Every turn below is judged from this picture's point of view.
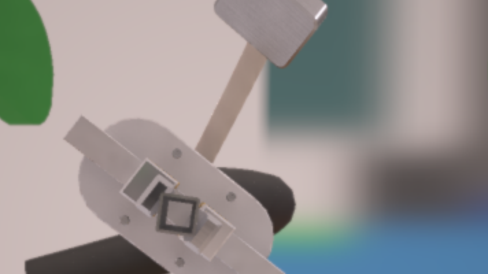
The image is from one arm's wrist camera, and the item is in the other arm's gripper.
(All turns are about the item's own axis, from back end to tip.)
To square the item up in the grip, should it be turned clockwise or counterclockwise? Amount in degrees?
clockwise, 30°
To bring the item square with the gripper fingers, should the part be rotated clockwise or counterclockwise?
clockwise
